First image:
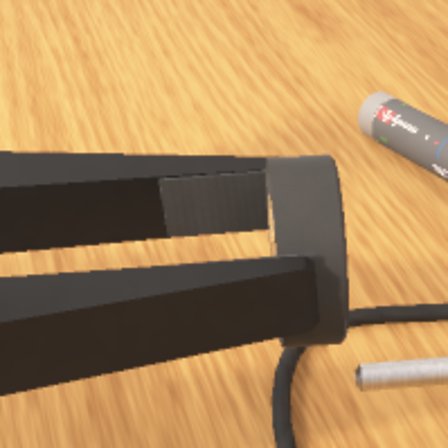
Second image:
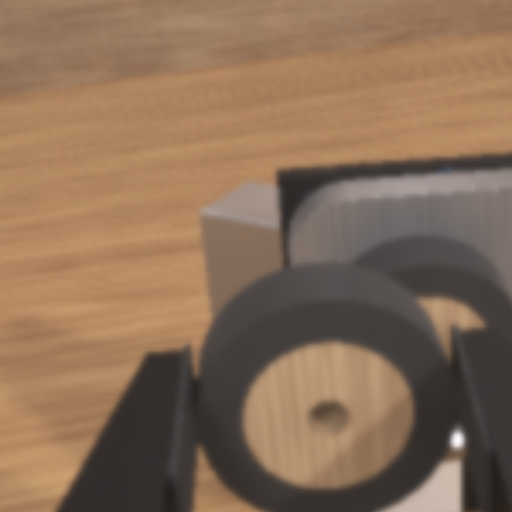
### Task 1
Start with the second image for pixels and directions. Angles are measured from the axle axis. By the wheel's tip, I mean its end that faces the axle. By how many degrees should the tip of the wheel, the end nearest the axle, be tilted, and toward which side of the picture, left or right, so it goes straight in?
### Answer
2° to the right
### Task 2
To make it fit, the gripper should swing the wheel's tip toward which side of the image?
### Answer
Right
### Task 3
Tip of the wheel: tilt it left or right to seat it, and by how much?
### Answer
Right by 2°
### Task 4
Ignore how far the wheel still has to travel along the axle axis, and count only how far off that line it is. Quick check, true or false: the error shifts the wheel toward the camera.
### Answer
True
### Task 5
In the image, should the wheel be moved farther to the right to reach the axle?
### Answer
Yes
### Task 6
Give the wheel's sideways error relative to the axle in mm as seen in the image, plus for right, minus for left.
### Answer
-18 mm
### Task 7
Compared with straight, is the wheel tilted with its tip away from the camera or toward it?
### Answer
It's tilted with its tip away from the camera.
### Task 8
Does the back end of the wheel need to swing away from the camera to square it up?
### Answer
Yes
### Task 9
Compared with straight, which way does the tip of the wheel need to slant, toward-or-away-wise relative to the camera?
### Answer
Toward the camera
